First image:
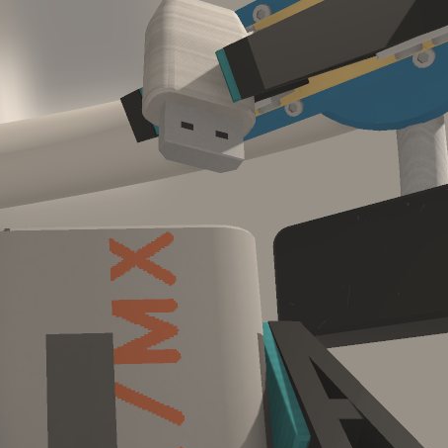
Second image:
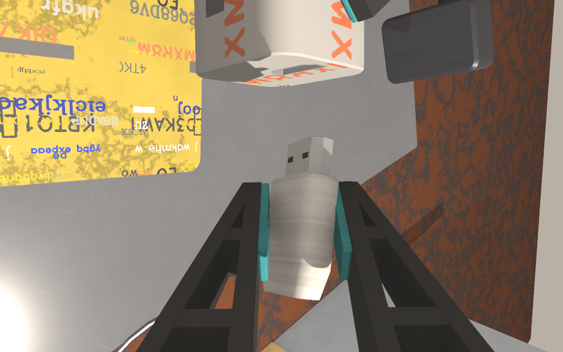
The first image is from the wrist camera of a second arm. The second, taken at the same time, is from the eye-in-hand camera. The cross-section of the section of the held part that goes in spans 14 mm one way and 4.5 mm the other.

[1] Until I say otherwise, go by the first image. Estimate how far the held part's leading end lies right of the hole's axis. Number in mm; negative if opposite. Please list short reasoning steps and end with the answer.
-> Tip at (199, 159), hole at (154, 263)
Gap along the axis ≈ 19.1 mm
Pushed straight in, it lands at (207, 271)
Its miss has a component of 52.0 px right
Scale that way ≈ 6.56 px/mm
Offset = 52.0 / 6.56 = 7.9 mm
Final answer: 7.9
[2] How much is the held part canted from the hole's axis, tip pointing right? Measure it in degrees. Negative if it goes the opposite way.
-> -3
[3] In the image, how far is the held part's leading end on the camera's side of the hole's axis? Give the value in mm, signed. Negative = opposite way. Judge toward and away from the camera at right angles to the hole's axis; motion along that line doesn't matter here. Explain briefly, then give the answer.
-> The first image: tip at (199, 159), hole at (154, 263)
The second image: tip at (307, 142), hole at (295, 69)
Let g be the gap along the axis, d the offset away from the first image's camera, and s the offset to the right in the first image
s ≈ 7.9 mm
In the first image it looks 16.7 mm out along the axis: 0.97 g - 0.25 d + 0.01 s = 16.7
In the second image it looks 2.7 mm across the axis (right is positive): -0.54 d + 0.84 s = 2.7
Solving: g = 19.0 mm, d = 7.3 mm
Final answer: -7.3
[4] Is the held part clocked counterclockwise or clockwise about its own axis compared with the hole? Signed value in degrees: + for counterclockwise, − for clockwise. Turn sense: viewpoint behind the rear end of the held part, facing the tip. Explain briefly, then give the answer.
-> Across its tip, its midline runs from (159, 148) to (238, 168)
Matched to the hole, that would run from (156, 155) to (241, 162)
So it's rolled about 13° counterclockwise
Final answer: 13
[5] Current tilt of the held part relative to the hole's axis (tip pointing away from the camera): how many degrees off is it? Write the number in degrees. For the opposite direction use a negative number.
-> -18
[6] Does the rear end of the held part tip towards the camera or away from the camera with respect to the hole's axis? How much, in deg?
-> away, 18 degrees
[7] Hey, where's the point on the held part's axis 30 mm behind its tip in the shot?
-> (197, 34)
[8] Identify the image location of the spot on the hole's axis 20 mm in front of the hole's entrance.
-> (147, 139)
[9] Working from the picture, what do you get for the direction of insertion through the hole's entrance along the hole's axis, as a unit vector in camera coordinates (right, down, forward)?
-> [0.03, 0.98, -0.21]
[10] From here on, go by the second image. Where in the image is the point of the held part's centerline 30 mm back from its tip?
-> (293, 272)
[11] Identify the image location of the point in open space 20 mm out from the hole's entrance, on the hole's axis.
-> (296, 146)
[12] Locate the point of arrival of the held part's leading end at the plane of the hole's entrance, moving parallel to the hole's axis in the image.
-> (307, 60)
